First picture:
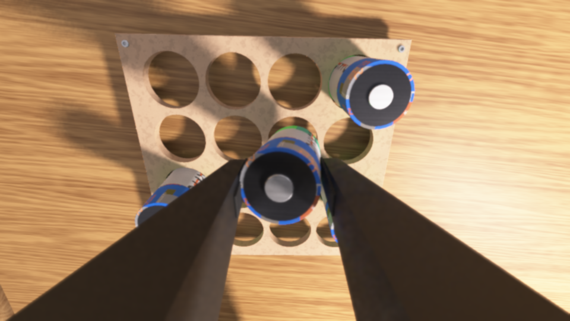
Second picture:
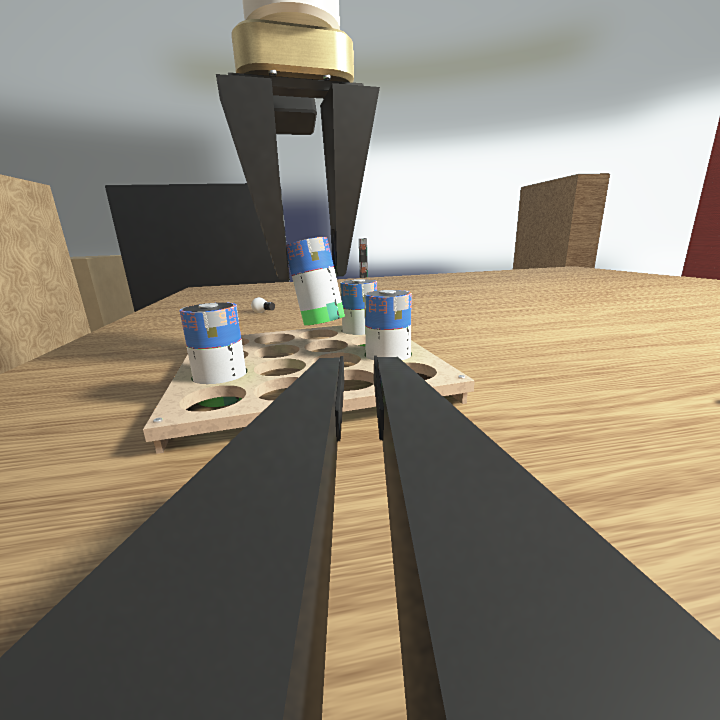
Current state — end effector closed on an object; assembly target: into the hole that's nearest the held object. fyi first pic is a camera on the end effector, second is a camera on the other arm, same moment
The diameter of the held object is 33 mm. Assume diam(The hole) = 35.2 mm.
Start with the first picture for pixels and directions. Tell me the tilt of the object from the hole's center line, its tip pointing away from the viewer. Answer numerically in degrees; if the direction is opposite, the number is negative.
9
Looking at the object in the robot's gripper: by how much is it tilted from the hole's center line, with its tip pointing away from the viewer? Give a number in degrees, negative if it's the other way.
9
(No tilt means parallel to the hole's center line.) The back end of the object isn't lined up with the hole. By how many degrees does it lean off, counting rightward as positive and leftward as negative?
-7°
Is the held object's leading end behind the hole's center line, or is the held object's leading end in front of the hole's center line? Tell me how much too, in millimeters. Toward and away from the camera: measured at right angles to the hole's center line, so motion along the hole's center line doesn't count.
0 mm
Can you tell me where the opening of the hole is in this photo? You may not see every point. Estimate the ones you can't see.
(292,141)
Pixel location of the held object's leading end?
(293,151)
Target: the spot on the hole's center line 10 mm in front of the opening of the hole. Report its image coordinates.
(293,146)
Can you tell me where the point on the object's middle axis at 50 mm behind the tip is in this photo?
(282,178)
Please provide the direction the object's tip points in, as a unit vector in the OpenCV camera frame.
[0.13, -0.26, 0.96]
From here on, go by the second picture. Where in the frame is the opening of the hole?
(326,345)
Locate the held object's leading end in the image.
(324,320)
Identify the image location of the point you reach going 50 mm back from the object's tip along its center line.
(309,256)
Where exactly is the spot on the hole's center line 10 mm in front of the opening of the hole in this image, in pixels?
(325,333)
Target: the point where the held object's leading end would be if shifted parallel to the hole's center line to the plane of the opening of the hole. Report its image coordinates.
(326,345)
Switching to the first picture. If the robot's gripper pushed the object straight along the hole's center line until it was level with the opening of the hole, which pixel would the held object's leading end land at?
(292,140)
